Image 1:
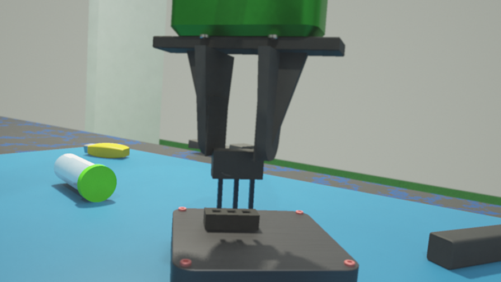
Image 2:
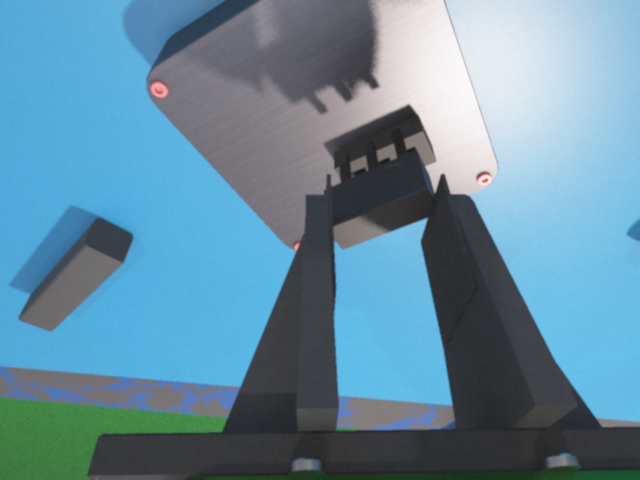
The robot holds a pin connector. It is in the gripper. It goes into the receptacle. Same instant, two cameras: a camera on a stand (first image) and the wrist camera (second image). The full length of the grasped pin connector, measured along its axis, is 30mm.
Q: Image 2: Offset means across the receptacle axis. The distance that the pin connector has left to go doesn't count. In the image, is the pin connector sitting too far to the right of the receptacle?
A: No
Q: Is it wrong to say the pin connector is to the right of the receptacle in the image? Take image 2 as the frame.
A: Yes
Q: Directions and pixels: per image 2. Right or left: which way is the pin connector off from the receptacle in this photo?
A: It's off to the left.
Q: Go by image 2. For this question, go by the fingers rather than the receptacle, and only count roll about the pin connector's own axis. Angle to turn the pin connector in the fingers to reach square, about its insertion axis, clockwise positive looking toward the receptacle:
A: +30°
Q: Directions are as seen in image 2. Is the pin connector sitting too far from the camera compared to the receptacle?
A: No
